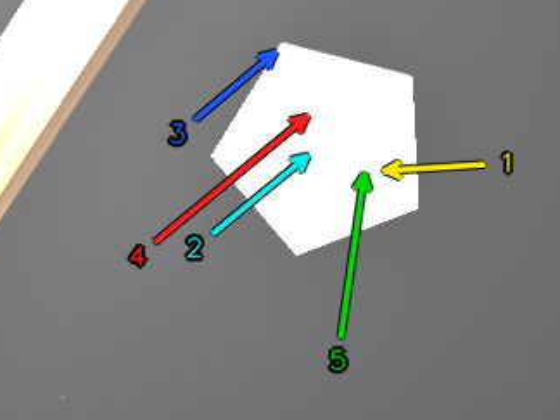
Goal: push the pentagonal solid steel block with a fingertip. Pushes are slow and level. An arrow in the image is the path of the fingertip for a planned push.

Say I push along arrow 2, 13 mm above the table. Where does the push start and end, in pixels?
From (213, 232) to (306, 156)

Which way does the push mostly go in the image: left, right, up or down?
right

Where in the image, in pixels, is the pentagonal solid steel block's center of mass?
(323, 144)

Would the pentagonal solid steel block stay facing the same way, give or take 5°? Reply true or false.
true
